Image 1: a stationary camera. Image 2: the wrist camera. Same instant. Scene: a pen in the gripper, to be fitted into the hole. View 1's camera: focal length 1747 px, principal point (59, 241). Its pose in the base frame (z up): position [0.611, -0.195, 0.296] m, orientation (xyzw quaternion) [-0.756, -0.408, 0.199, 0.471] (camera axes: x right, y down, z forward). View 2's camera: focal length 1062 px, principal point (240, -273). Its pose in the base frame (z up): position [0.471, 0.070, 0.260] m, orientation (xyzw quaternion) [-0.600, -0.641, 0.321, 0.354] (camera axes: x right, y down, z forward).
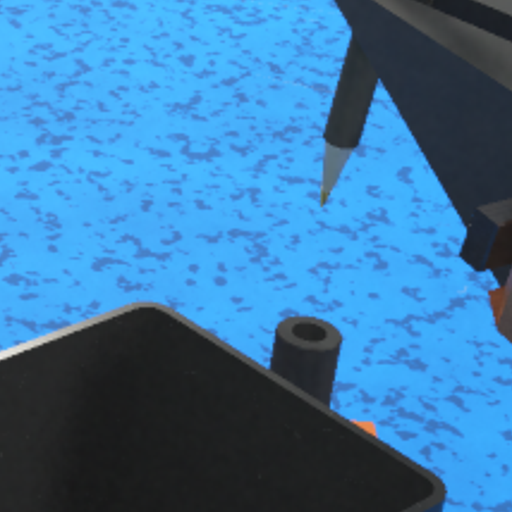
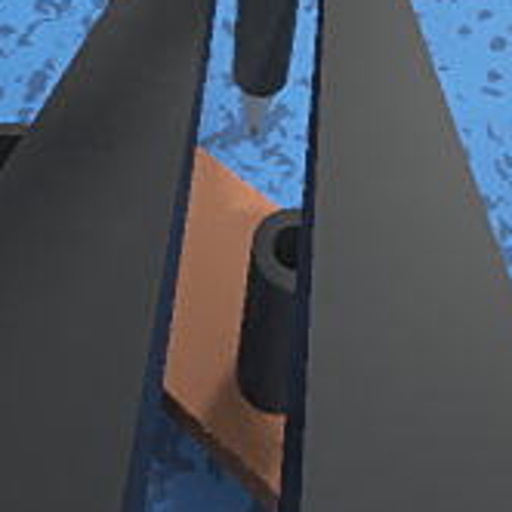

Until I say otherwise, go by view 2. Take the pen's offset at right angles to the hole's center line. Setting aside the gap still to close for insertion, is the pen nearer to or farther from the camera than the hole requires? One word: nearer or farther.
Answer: nearer
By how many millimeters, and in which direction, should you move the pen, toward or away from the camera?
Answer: 8.1 mm away from the camera
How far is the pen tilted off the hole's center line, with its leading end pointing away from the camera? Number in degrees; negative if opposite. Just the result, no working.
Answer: 8
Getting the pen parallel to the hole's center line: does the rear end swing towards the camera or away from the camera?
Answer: away
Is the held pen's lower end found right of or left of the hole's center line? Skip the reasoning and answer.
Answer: left
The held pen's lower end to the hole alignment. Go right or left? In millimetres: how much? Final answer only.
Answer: 10.1 mm right
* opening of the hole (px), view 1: (309, 332)
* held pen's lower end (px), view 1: (321, 206)
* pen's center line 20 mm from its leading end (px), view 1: (342, 134)
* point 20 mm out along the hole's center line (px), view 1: (321, 262)
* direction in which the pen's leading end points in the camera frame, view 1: [-0.15, 0.80, 0.58]
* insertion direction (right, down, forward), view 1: [-0.08, 0.87, 0.48]
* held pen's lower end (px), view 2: (253, 134)
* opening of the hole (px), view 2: (296, 247)
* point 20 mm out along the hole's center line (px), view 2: (307, 183)
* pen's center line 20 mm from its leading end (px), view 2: (260, 66)
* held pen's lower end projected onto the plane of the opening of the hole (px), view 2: (235, 279)
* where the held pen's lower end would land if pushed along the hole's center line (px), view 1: (295, 356)
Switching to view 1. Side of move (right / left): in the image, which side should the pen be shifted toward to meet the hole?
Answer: Right
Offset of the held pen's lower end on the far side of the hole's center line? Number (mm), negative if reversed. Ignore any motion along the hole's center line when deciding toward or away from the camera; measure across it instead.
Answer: -12.7
